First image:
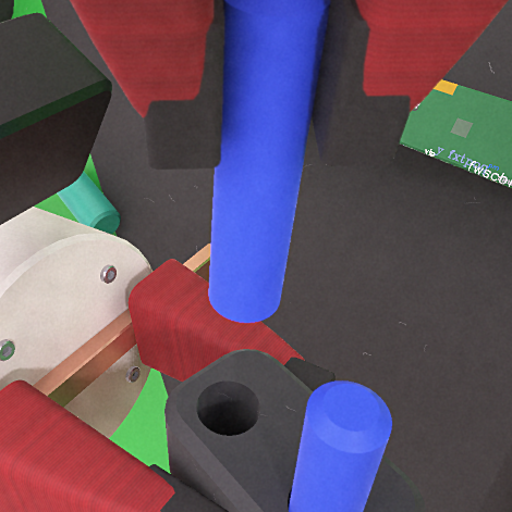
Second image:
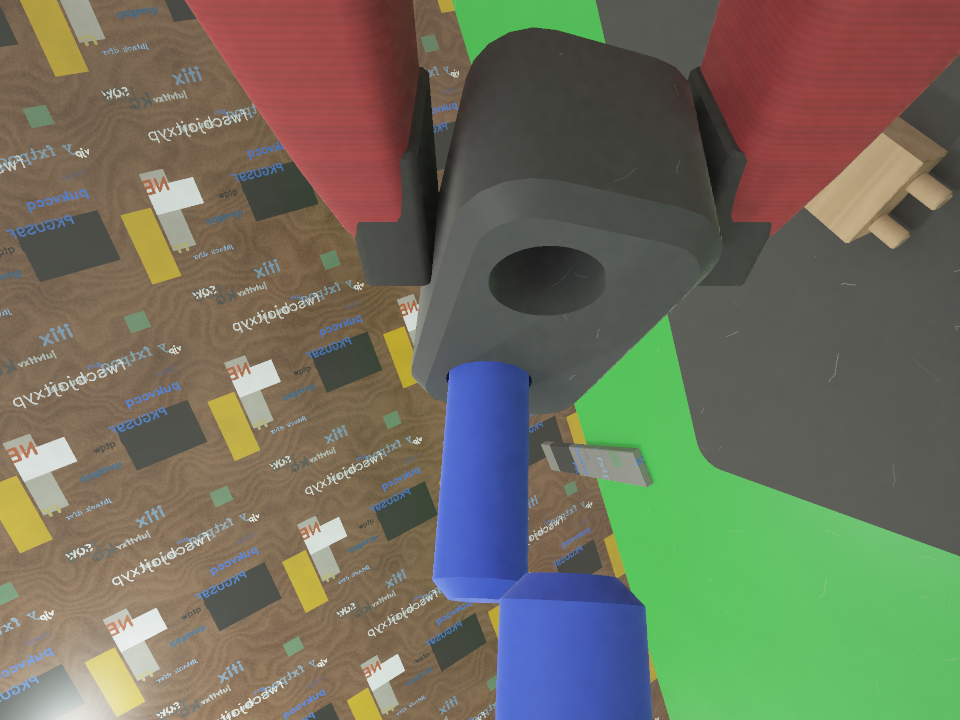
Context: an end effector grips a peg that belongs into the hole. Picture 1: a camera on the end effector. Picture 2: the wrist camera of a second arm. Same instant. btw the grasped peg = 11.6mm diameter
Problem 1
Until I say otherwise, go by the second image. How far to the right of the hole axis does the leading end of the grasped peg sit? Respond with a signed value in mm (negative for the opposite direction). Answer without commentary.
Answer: 1.6
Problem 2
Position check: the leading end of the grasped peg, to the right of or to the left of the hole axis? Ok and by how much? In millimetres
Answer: 1.6 mm right
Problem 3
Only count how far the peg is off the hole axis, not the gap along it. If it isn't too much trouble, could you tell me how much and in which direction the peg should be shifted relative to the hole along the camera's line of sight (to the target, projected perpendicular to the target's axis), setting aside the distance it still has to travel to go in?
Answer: 1.4 mm toward the camera
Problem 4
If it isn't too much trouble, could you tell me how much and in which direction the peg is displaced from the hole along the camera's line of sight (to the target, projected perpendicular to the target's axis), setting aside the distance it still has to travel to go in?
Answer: 1.4 mm away from the camera
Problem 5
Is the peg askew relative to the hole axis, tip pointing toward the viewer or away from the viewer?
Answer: Toward
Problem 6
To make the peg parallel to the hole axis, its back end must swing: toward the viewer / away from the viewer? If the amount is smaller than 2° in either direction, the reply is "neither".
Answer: Toward
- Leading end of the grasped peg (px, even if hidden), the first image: (243, 303)
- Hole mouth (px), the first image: (228, 407)
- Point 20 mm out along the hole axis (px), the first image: (230, 340)
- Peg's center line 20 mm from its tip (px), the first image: (253, 209)
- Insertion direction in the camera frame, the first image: [0.02, 0.77, 0.64]
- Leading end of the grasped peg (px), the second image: (570, 576)
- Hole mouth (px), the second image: (547, 284)
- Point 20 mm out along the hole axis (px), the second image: (549, 470)
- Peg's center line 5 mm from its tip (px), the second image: (571, 644)
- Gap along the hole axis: 28.5 mm
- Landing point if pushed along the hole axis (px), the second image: (562, 290)
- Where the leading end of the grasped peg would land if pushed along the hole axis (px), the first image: (238, 404)
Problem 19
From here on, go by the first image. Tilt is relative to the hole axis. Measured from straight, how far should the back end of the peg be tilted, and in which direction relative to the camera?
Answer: 2°, away from the camera
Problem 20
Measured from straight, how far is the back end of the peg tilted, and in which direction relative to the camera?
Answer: 2°, toward the camera
